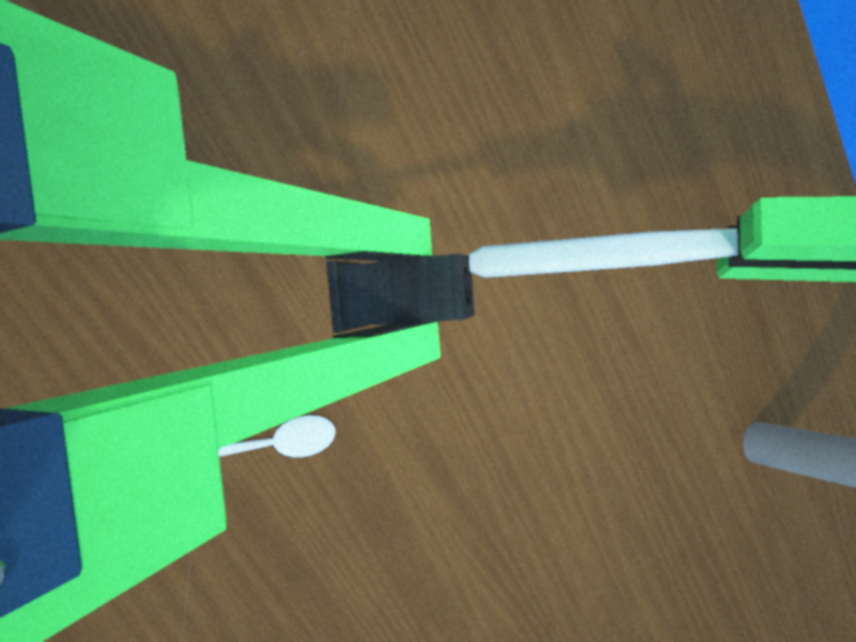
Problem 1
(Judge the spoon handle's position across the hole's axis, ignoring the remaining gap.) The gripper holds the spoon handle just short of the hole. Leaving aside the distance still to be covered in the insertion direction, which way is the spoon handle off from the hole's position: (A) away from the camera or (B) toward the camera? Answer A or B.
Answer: A

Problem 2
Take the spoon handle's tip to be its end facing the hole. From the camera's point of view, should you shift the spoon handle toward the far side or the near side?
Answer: The near side

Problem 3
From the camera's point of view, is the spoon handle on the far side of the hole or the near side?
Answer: The far side

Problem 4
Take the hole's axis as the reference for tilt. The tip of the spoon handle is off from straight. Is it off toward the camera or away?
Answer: toward

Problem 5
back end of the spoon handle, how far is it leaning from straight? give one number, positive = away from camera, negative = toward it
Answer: +7°

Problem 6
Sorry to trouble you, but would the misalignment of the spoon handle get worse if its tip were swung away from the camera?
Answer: No

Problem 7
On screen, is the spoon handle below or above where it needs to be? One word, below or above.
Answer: above
